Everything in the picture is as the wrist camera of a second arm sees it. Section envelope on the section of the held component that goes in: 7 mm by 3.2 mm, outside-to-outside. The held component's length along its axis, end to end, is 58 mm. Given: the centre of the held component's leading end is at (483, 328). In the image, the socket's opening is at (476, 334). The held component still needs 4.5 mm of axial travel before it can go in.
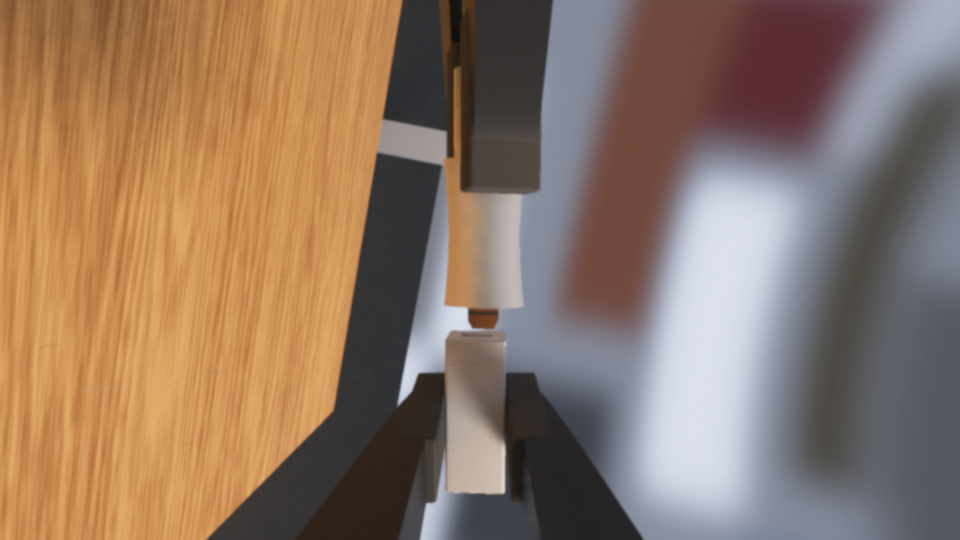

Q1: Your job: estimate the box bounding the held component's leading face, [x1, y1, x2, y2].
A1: [472, 326, 494, 329]

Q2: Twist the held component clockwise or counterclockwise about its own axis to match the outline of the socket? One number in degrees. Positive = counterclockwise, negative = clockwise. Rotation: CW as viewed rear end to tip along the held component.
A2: 2

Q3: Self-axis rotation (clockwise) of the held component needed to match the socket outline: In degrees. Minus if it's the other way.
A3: -2

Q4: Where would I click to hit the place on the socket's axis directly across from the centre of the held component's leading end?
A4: (476, 317)

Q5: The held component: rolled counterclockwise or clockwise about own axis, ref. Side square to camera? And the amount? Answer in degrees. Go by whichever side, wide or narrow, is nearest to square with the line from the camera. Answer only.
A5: clockwise, 5 deg

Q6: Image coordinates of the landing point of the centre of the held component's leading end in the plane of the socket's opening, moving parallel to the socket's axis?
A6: (483, 347)

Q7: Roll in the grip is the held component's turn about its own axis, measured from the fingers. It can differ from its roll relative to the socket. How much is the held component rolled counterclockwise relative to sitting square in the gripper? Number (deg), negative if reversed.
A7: -19

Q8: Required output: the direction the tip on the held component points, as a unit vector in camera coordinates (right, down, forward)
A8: [0.00, 1.00, 0.09]

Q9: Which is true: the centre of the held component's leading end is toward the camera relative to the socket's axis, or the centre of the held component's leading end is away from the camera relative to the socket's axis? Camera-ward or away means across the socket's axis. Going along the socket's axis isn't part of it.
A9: toward

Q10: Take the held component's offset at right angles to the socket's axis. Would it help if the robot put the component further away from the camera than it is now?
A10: Yes

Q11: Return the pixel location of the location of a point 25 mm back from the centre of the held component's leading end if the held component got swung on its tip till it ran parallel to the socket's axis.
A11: (483, 220)

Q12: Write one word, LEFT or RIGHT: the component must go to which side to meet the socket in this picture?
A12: LEFT

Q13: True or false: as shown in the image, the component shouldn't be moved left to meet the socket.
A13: False
